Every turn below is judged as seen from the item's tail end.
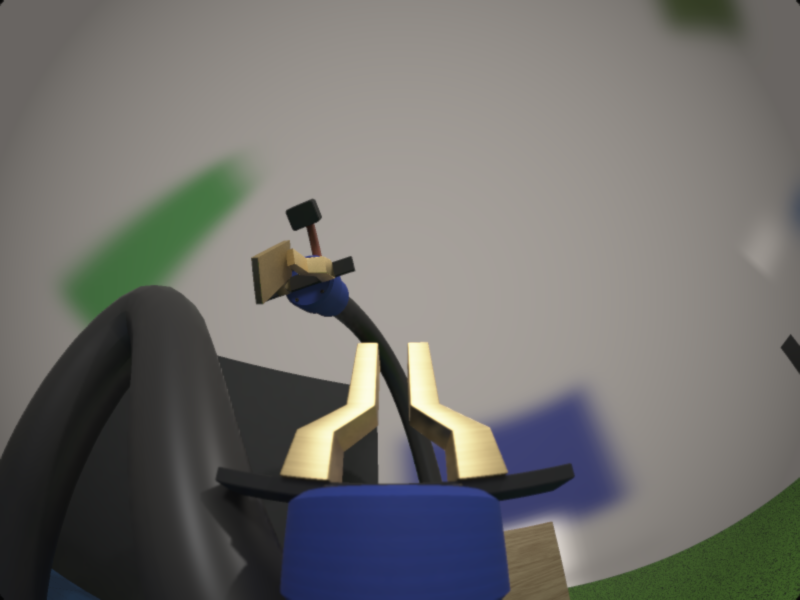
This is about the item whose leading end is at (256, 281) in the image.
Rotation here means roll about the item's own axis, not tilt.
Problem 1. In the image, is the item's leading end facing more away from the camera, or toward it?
toward

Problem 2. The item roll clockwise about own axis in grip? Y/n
no

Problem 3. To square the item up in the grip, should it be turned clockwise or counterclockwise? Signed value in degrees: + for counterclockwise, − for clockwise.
-19
